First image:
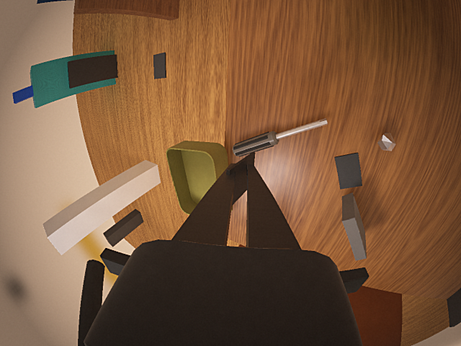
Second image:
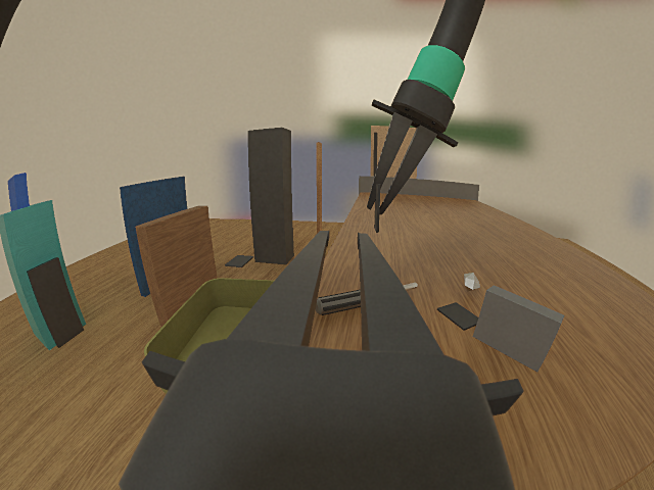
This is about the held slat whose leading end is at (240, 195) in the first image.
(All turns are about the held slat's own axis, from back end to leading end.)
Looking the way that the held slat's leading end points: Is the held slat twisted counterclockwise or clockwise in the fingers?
clockwise
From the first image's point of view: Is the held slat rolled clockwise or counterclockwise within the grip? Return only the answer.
clockwise
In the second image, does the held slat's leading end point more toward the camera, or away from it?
toward
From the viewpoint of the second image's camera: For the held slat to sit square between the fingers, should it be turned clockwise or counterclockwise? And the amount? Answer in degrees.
24 degrees clockwise
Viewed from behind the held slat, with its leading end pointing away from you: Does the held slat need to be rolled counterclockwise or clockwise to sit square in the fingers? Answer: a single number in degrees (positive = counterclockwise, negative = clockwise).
24
